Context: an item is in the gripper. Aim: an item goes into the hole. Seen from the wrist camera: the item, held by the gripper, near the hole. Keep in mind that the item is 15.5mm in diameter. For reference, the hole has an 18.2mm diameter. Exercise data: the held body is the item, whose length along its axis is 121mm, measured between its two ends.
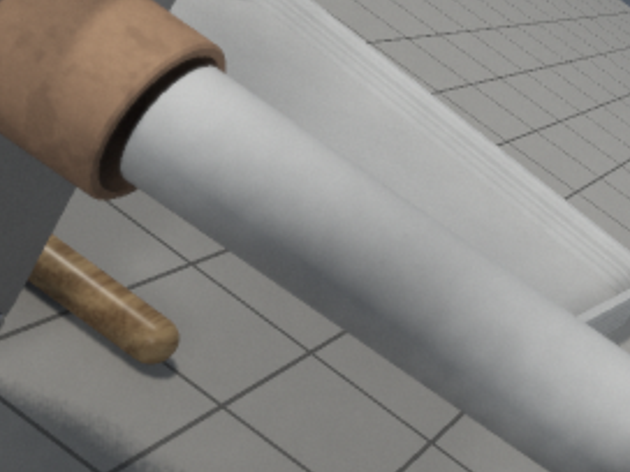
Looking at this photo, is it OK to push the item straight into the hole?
Yes. It's lined up and straight, so guide it straight in.
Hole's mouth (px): [161, 124]
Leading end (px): [173, 124]
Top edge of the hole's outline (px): [214, 60]
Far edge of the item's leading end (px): [194, 138]
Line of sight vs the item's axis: 69°
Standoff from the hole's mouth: 1.2 mm
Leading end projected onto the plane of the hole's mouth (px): [164, 118]
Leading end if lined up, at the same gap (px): [170, 130]
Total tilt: 0°
